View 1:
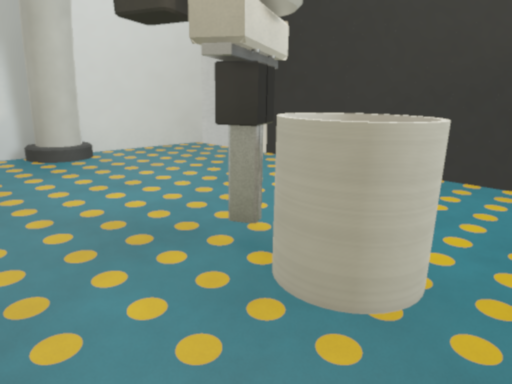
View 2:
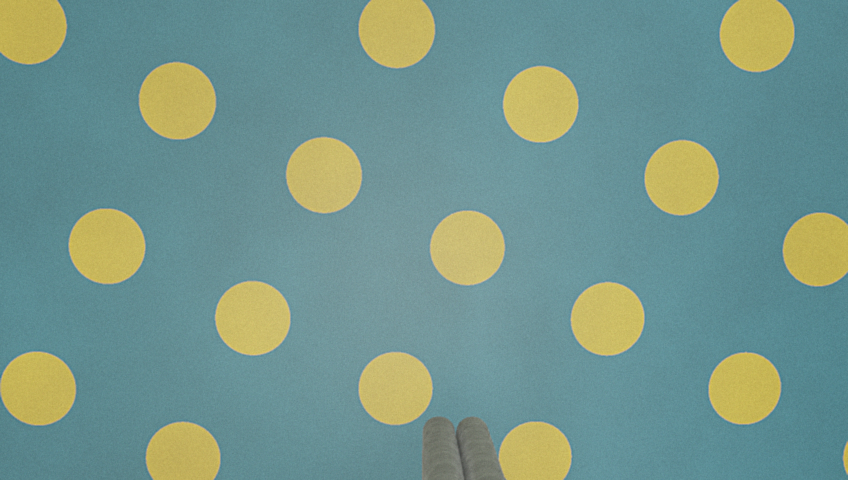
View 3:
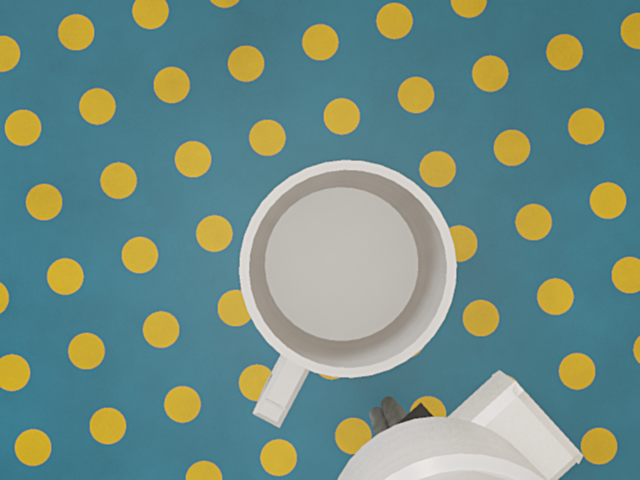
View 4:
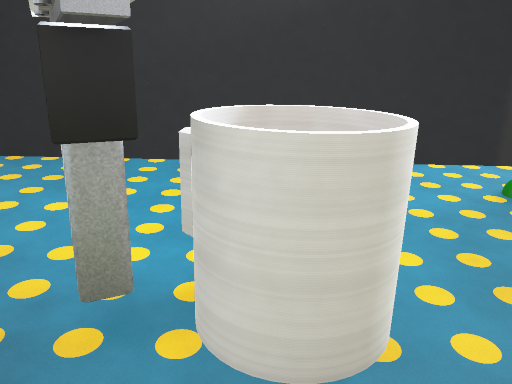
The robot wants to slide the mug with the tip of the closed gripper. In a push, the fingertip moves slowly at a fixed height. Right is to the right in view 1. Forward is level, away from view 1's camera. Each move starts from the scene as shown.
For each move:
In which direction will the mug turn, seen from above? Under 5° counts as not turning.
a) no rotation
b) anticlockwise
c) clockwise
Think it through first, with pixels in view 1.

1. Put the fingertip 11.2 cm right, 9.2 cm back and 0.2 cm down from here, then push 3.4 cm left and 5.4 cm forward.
Center of mass: [347, 207]
Path: [487, 294] to [374, 245]
Looking along the push, its line passes 2.1 cm right of the center of mass.
Pushing on the right turns it counterclockwise.
Answer: b

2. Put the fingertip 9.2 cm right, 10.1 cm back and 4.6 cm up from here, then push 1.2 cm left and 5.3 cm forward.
Center of mass: [347, 207]
Path: [473, 196] to [393, 169]
Looking along the push, its line passes 2.2 cm right of the center of mass.
Pushing on the right turns it counterclockwise.
Answer: b
